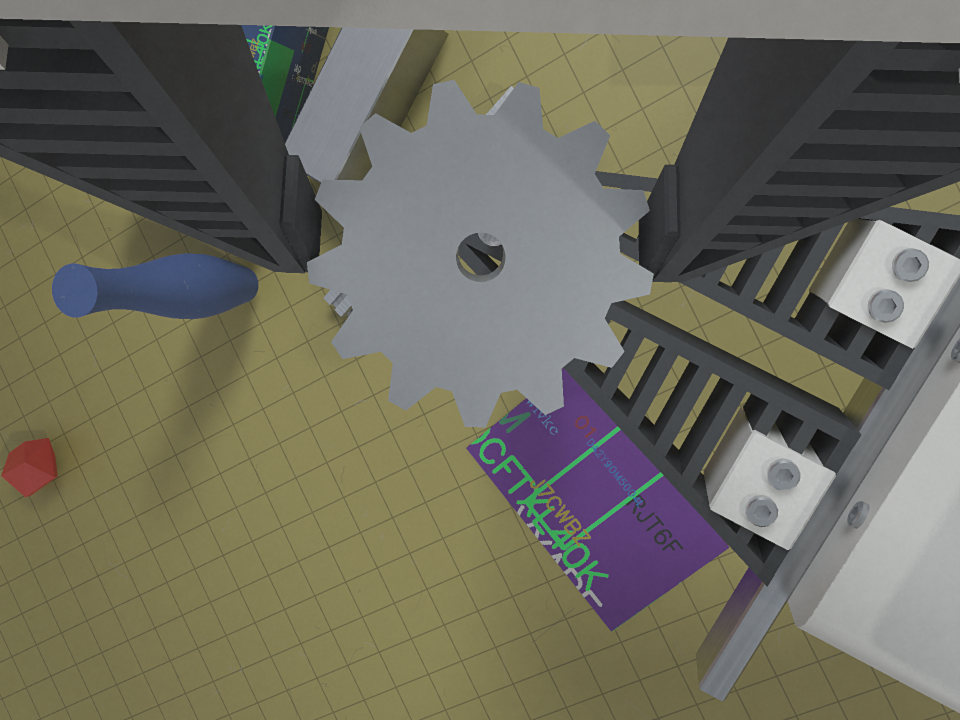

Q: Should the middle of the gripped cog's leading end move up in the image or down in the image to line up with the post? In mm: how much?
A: Up, 1 mm
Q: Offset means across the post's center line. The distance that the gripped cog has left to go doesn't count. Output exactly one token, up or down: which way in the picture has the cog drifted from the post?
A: down
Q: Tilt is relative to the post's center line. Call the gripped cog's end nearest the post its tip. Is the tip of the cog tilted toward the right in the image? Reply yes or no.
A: no
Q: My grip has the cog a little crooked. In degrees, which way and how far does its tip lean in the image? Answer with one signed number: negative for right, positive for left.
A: 6°
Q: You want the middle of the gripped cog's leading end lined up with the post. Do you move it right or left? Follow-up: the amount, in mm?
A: Left, 1 mm
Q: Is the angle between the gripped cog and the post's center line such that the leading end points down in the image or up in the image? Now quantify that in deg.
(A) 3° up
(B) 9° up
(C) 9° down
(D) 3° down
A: D
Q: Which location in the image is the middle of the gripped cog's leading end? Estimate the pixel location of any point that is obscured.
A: (480,252)
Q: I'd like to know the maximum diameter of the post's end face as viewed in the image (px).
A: 24 px
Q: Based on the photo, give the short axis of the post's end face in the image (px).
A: 24 px
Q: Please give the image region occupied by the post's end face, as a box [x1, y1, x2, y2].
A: [481, 217, 505, 241]
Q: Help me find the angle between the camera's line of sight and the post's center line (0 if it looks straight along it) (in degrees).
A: 7°
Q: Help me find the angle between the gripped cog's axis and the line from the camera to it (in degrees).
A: 3°
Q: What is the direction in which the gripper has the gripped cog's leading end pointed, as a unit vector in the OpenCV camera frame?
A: [0.00, -0.16, 0.99]
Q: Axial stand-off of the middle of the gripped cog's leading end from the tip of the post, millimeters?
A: Can't tell exactly when looking along the axis: probably 14 to 32 mm. A look from the side would settle it.
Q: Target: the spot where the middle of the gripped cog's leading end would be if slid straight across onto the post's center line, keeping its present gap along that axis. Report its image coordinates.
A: (477,245)
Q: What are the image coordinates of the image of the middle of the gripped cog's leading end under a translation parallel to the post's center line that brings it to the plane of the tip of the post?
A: (496,236)
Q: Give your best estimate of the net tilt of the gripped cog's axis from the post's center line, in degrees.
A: 7°
